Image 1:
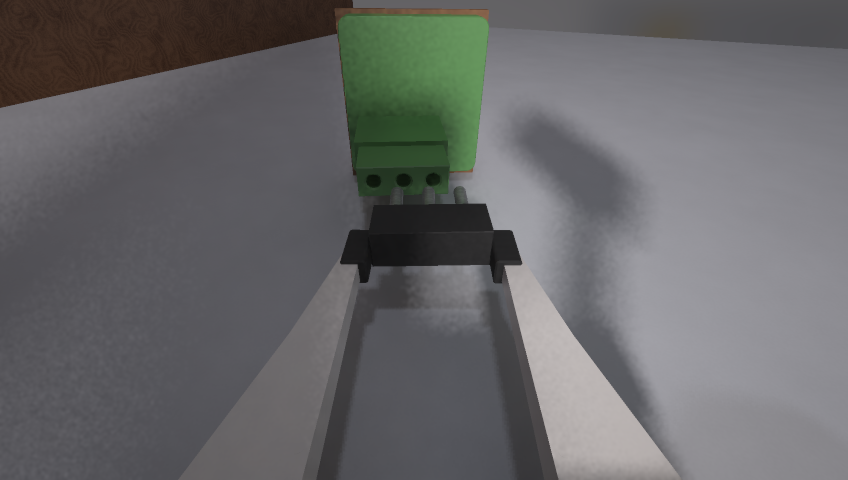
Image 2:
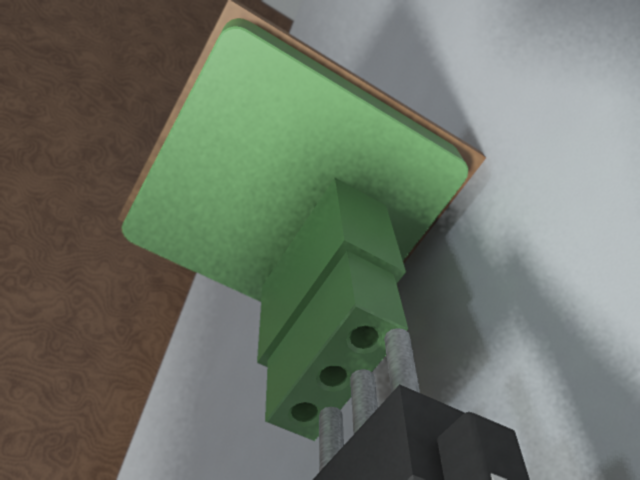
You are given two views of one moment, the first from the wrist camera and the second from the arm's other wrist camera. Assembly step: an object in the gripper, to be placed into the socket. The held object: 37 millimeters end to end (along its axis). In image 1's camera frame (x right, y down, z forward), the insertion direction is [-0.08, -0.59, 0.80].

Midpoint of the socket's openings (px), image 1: (403, 181)
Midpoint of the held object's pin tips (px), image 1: (428, 191)
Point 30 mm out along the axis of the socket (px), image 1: (407, 222)
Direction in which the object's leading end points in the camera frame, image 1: [-0.01, -0.59, 0.81]
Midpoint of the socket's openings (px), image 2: (333, 378)
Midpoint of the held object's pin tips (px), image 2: (362, 378)
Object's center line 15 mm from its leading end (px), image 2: (367, 440)
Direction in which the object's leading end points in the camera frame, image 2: [0.00, -0.55, 0.83]
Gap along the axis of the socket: 8.7 mm
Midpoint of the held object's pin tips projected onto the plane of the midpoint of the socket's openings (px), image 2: (358, 349)
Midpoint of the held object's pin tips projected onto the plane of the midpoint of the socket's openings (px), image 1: (426, 181)
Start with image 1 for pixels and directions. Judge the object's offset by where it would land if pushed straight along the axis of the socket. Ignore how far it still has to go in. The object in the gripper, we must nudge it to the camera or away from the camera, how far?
To the camera, 1.4 mm.
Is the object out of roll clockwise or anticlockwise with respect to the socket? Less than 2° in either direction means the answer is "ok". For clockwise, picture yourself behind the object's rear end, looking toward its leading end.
ok
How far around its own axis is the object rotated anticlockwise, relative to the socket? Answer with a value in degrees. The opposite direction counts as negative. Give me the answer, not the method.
1
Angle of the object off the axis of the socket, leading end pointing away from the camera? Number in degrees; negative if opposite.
1
